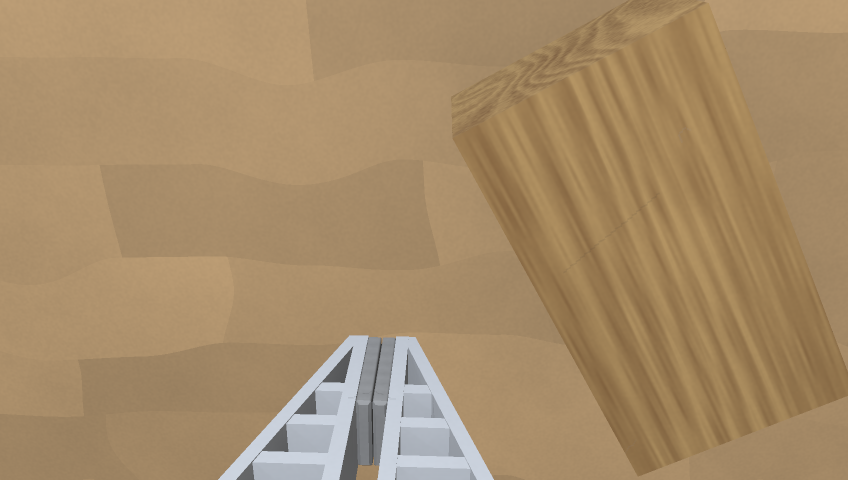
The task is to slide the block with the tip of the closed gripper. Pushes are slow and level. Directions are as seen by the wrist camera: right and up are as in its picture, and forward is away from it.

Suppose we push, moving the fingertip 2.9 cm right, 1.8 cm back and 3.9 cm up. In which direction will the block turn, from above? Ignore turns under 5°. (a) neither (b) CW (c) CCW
b

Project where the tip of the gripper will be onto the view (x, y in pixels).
[556, 139]

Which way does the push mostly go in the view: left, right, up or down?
up

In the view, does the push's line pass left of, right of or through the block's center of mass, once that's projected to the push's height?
Left of it
